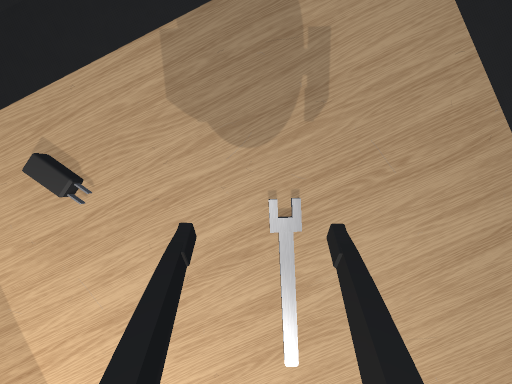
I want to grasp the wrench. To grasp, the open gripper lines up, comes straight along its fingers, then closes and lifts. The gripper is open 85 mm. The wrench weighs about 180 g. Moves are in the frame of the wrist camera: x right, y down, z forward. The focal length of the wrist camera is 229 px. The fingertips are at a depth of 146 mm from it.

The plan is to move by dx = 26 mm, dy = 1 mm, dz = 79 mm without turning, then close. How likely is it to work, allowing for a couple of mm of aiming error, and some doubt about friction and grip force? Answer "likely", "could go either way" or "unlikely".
likely

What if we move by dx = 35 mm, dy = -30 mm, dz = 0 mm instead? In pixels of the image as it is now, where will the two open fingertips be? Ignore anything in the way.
[248, 182] and [382, 183]

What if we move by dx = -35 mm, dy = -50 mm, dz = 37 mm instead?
[164, 160] and [269, 160]

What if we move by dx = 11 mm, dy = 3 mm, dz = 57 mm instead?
[224, 223] and [320, 223]

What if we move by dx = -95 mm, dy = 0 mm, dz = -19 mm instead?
[15, 235] and [165, 236]

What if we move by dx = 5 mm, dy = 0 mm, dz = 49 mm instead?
[215, 220] and [315, 221]

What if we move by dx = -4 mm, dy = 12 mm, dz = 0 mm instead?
[188, 248] and [321, 249]

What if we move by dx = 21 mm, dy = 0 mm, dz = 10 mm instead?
[229, 227] and [354, 228]

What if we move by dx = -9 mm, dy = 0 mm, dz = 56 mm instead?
[201, 219] and [297, 220]
